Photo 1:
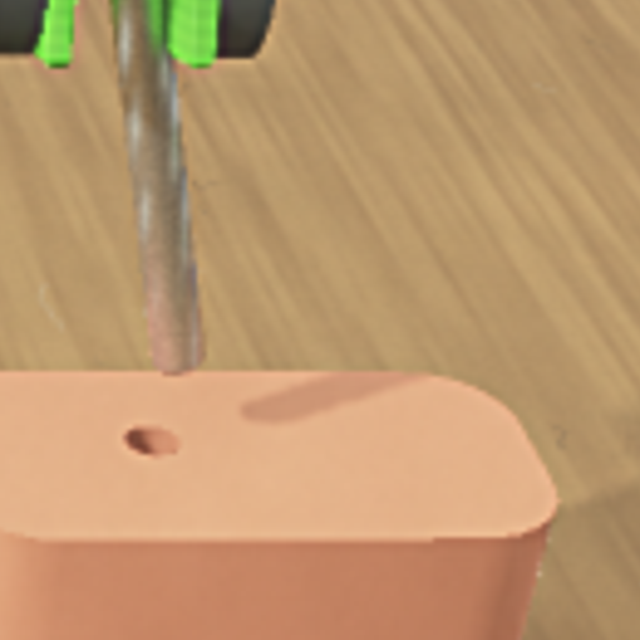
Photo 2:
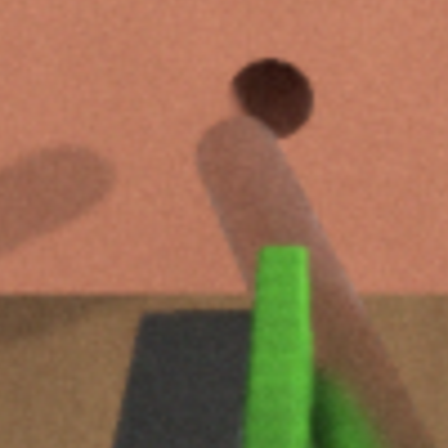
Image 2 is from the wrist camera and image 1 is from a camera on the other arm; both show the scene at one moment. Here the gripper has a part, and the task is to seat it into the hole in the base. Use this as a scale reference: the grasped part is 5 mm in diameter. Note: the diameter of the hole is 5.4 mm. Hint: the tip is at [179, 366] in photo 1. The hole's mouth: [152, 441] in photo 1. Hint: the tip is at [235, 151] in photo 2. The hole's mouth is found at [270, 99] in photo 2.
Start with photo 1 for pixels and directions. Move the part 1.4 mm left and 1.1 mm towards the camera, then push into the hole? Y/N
No. Tilt the part's back end 13.9° right and 2.3° away from the camera, pivoting on its tip. Then make that move, and slide it straight in.
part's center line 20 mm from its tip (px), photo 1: [157, 167]
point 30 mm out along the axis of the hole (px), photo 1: [200, 142]
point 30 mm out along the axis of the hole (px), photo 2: [235, 293]
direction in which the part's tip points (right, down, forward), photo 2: [-0.32, -0.30, 0.90]
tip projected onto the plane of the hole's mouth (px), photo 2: [243, 109]
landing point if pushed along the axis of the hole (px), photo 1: [168, 437]

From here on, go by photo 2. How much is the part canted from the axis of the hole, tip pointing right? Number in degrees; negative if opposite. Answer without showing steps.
-14.1

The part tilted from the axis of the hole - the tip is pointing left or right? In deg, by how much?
14.1° left

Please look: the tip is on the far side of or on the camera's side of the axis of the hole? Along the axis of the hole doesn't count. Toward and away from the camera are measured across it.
far side

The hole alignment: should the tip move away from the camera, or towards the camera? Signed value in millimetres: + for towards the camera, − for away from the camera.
1.0
